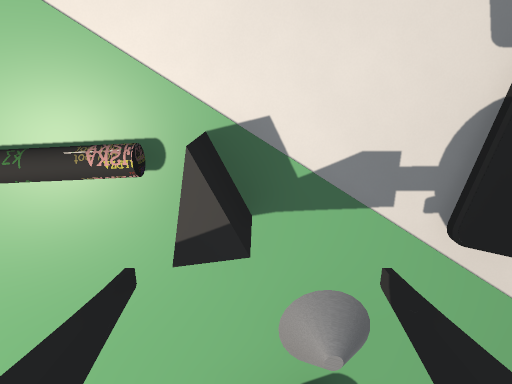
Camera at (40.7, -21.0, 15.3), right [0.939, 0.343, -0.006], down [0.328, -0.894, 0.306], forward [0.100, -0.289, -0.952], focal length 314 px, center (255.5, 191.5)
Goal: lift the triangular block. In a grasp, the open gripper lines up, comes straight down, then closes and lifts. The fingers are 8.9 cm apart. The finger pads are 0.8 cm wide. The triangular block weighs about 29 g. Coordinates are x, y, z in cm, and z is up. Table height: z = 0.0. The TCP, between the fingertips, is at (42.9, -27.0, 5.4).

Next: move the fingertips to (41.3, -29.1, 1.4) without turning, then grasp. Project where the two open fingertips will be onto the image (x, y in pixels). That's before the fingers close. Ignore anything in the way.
(123, 254) and (302, 255)

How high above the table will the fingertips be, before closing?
1.4 cm

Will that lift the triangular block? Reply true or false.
false
